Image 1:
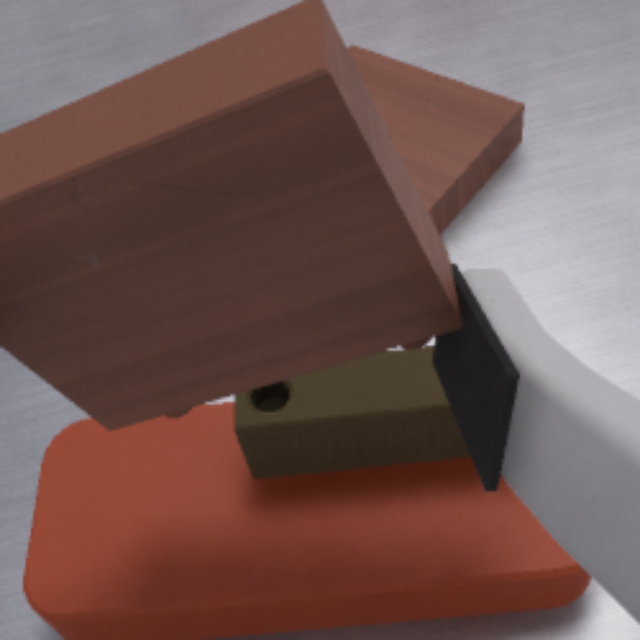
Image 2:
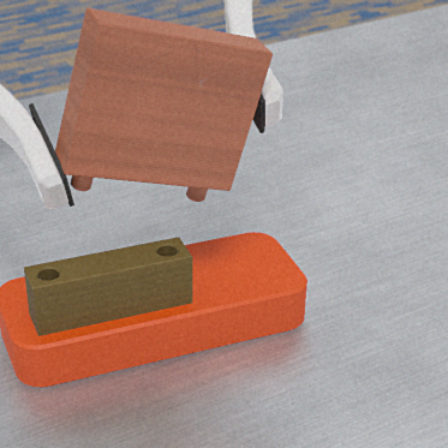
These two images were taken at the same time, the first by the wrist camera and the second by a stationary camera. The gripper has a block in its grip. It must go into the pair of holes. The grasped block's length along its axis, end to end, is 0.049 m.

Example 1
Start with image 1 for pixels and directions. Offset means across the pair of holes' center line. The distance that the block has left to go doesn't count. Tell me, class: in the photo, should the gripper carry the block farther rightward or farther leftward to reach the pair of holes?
It should carry it farther rightward.
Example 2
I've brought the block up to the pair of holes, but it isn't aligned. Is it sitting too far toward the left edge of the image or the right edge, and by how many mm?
The left edge, 12.7 mm
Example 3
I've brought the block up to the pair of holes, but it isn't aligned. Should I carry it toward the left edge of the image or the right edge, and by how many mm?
The right edge, 12.7 mm
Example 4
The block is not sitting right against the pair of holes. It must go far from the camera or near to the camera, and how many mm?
Far from the camera, by 6.3 mm.
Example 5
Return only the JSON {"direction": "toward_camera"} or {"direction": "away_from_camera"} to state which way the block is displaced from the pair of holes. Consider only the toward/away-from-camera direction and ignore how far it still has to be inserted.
{"direction": "toward_camera"}
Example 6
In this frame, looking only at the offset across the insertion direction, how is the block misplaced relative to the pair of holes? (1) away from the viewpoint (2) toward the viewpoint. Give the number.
2
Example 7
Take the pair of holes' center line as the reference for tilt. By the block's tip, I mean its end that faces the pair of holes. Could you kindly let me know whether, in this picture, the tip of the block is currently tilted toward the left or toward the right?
The tip is tilted toward the right.
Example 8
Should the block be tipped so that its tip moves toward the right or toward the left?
Its tip should move toward the left.
